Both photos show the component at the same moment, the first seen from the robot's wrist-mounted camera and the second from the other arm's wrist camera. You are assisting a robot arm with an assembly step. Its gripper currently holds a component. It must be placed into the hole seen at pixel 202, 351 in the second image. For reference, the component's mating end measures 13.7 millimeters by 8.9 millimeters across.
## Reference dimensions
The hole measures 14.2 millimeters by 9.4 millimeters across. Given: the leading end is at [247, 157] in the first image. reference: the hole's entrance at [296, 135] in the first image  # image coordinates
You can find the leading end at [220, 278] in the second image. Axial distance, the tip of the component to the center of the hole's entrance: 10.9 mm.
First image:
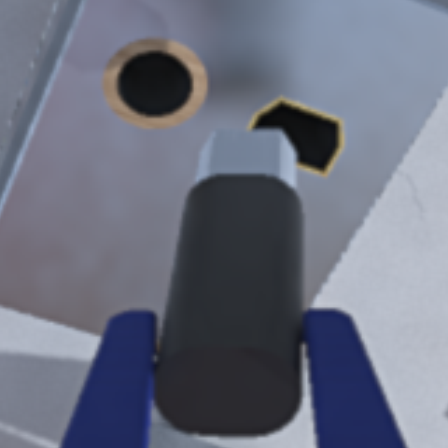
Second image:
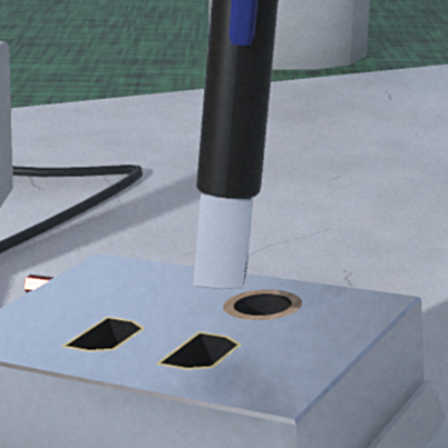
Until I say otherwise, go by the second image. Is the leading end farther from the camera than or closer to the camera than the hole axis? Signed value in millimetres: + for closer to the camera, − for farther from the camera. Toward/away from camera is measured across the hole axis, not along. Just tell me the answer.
-8

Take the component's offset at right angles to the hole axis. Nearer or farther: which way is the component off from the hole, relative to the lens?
Farther

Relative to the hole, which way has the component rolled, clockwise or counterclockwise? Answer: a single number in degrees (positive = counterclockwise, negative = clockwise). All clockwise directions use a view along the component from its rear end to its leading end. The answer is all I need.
24.4

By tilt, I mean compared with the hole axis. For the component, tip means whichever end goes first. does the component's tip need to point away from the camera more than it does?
yes

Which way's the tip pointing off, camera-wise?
Toward the camera.

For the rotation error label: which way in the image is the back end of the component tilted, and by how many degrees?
Right, 8.9°

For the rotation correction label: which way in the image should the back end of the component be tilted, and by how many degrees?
Left, 8.9°
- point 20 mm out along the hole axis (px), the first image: [308, 210]
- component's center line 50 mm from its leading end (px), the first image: [231, 346]
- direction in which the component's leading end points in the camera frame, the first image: [0.07, -0.47, 0.88]
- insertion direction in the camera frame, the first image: [-0.02, -0.59, 0.81]
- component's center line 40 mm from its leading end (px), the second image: [239, 65]
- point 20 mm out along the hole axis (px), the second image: [194, 248]
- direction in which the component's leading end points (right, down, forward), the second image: [-0.08, 0.98, 0.17]
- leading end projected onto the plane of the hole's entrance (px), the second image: [224, 332]
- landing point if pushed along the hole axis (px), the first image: [244, 118]

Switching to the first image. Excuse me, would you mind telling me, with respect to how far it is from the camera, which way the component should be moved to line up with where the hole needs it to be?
Farther from the camera

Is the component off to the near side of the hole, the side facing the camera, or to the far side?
near
